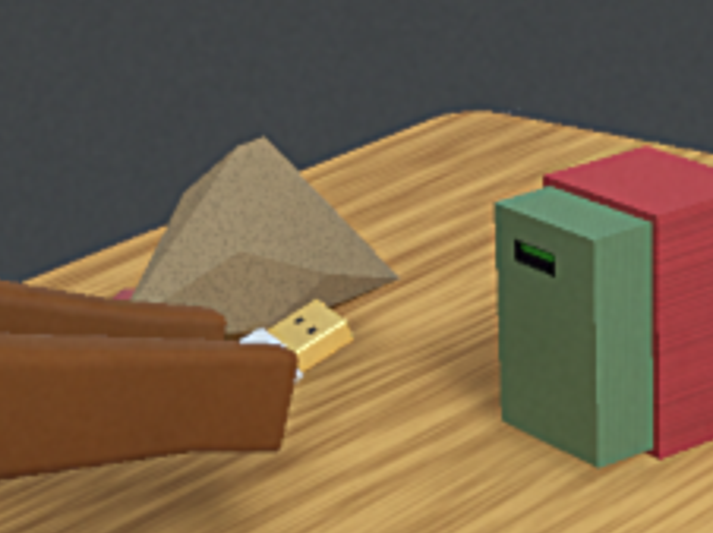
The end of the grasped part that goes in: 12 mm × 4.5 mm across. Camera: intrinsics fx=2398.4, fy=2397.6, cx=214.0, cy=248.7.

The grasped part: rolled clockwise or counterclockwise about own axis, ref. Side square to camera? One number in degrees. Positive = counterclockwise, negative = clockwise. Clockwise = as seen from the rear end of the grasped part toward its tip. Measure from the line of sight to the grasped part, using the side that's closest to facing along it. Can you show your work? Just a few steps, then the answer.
Across its tip, its midline runs from (331, 309) to (339, 328)
Square to the camera, that would run from (328, 308) to (342, 329)
So it's rolled about 32° clockwise
Answer: -32
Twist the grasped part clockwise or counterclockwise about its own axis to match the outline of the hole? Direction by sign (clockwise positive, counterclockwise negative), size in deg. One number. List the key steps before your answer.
Across its tip, its midline runs from (331, 309) to (339, 328)
Matched to the hole, that would run from (331, 309) to (339, 328)
So it's rolled about 0°
Answer: 0
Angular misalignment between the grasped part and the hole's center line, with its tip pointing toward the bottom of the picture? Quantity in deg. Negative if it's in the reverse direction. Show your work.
Tip at (335, 318)
10 mm back along its center line: (290, 347)
If it were straight, that would be at (290, 332)
The difference has a component of 14.2 px toward the bottom of the picture
At about 5.54 px/mm, that's 14.2 / 5.54 = 2.6 mm
Its rear end leans asin(2.6 / 10) = 15° that way, so its tip points toward the top of the picture
Answer: -15
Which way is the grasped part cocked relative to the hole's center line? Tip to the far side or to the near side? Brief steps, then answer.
If it were straight, the grasped part would be seen about 59° from end-on
It's seen about 76° from end-on
Its rear end leans 76 - 59 = 17° to the far side, so its tip points to the near side
Answer: Near side
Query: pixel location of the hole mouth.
(534, 257)
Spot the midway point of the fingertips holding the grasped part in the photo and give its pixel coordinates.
(240, 377)
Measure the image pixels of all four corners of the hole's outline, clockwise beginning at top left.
(513, 238), (554, 254), (555, 277), (514, 261)
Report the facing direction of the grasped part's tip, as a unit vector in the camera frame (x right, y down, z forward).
[0.83, -0.52, 0.22]
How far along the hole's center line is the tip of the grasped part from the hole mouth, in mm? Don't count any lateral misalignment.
46.3 mm
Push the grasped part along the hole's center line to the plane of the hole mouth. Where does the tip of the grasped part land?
(534, 257)
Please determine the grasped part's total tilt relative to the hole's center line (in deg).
22
